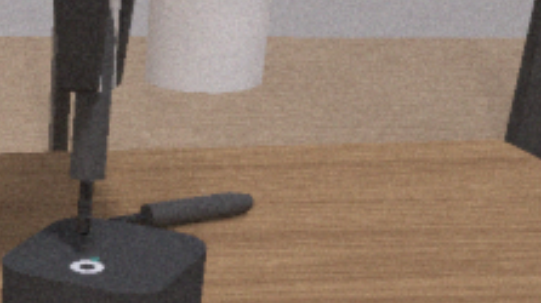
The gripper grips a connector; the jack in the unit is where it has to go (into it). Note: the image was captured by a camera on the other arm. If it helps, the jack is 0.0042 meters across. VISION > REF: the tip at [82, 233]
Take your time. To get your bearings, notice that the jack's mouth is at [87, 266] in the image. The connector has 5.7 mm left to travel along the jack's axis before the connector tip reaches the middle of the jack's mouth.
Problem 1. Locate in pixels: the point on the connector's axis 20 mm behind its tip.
[88, 153]

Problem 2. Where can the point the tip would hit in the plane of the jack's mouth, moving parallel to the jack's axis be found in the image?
[81, 255]

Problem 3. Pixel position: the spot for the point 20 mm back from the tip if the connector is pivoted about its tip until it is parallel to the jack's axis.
[87, 155]

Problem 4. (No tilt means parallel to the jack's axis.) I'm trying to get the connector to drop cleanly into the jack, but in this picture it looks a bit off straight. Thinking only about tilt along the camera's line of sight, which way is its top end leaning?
Away from the camera

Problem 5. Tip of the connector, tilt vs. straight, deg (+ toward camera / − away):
7°

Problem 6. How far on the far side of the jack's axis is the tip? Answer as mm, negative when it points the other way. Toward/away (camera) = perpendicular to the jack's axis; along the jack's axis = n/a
8

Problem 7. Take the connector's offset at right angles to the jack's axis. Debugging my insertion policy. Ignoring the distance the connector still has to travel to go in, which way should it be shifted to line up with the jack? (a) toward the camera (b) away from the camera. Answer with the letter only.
a

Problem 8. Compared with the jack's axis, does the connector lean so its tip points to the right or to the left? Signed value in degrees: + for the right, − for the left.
-1

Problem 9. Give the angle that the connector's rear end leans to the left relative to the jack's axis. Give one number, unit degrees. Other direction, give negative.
-1
